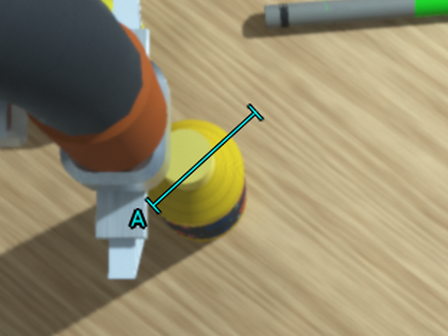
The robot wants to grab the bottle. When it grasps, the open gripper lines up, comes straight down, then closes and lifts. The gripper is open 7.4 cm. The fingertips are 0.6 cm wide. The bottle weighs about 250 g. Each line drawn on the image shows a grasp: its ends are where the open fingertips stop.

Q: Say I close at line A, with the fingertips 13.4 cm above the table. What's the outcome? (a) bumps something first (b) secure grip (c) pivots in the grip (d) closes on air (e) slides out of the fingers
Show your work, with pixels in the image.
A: Open fingertips: [153, 205] and [255, 112]
Way in: clear.
The fingers overlap it by 2.7 cm from their tips.
Width at the pads: 3.1 cm
Once gripped, the pads press on it about 25° from head-on.
Weight: about 250 g
Center of mass: [196, 183], 0.3 cm horizontally from the middle of where it's gripped
The pads can hold that.
Answer: b
